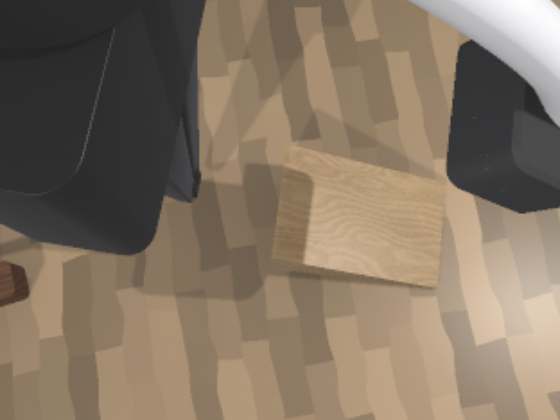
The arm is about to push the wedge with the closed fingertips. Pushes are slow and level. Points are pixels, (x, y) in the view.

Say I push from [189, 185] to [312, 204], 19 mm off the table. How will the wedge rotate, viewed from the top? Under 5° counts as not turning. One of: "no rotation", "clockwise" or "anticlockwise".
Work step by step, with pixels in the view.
In the view, it goes mostly right.
The center of mass is at [339, 218]. Projected to the push's height, it's at [341, 213].
The push's line passes through the center of mass.
Pushing right, through the center of mass, slides it with almost no turn.
Answer: no rotation
